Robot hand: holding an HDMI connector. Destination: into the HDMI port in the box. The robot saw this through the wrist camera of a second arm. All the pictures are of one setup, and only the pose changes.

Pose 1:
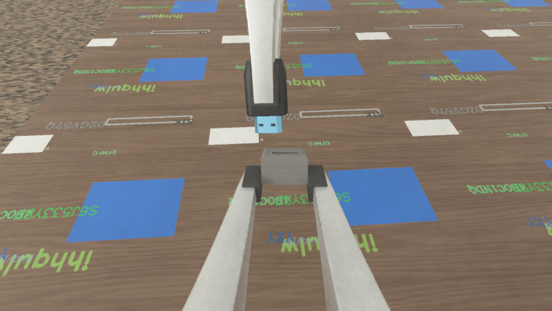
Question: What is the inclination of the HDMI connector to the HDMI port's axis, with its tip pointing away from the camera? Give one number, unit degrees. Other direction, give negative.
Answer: 3
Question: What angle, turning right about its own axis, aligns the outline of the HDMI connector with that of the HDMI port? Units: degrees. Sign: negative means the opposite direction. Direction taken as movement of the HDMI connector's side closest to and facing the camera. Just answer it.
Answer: 11
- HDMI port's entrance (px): (285, 153)
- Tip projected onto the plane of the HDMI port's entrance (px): (269, 157)
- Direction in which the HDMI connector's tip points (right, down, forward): [0.05, 0.96, 0.27]
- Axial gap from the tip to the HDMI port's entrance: 12.8 mm

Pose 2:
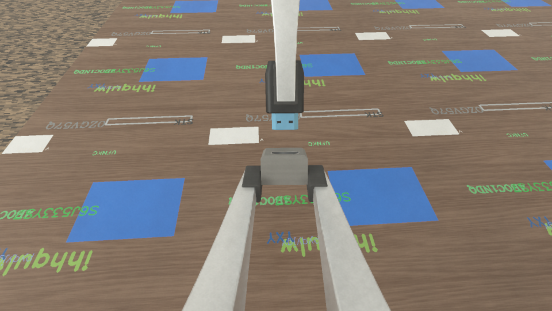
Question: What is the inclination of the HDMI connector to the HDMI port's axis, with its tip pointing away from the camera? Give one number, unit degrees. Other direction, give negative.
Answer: 0
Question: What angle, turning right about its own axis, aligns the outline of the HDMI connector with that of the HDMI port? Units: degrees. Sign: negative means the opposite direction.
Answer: 0
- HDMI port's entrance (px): (285, 153)
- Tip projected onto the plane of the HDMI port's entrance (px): (285, 153)
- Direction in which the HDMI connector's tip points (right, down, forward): [0.02, 0.97, 0.23]
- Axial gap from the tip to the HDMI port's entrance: 13.0 mm

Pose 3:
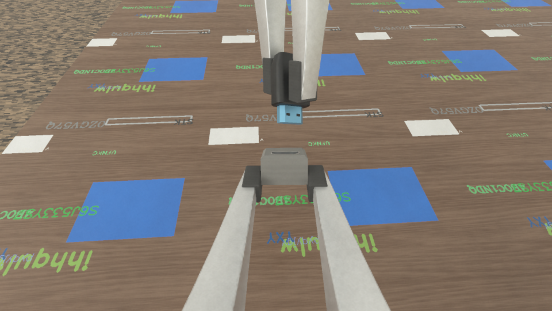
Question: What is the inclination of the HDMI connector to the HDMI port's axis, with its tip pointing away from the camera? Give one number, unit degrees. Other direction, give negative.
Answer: -15
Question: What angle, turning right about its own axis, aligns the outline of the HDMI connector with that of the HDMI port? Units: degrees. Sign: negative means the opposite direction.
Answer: -31
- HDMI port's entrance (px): (285, 153)
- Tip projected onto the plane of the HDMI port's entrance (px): (291, 154)
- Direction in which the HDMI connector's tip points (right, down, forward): [0.01, 1.00, -0.02]
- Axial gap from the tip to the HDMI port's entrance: 16.7 mm

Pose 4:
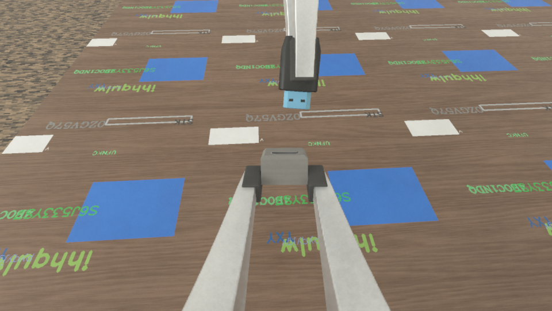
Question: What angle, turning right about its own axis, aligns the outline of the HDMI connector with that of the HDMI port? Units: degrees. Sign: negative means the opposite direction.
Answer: 4
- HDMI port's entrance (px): (285, 153)
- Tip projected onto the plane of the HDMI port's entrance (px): (296, 152)
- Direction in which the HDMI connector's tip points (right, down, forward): [-0.07, 0.97, 0.23]
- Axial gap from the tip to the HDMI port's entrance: 24.1 mm

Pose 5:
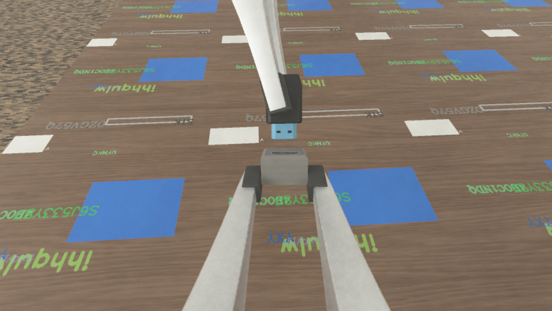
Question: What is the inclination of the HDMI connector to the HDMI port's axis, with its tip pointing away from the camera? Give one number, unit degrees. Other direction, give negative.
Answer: -3
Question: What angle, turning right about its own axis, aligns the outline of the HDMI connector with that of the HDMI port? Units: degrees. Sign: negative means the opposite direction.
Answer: -2
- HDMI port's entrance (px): (285, 153)
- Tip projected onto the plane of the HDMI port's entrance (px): (284, 150)
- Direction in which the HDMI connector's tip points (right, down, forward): [0.01, 0.98, 0.18]
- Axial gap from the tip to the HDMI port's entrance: 6.8 mm

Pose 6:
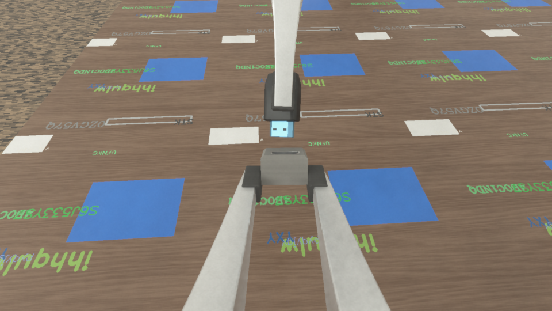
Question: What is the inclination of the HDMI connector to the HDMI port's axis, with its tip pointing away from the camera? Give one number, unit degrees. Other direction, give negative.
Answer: -10
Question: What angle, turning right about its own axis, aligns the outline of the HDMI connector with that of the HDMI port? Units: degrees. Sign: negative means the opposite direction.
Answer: 23
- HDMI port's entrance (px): (285, 153)
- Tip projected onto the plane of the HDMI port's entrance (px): (281, 150)
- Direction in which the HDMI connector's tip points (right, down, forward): [-0.04, 1.00, 0.07]
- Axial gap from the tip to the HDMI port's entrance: 7.9 mm

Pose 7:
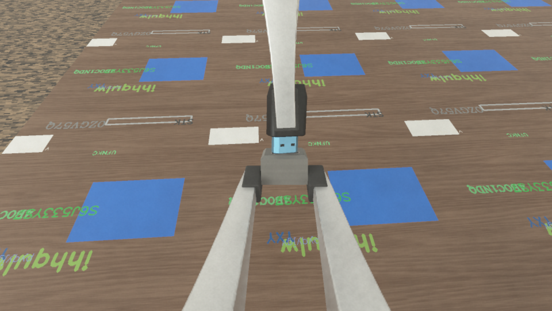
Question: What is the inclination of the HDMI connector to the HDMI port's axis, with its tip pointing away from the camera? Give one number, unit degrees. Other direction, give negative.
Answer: -1
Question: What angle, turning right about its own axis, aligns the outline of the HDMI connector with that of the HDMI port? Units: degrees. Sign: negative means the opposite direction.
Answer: -26
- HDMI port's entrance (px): (285, 153)
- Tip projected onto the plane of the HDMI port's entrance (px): (285, 155)
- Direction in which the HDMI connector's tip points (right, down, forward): [-0.02, 0.98, 0.22]
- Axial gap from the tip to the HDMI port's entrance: 1.9 mm
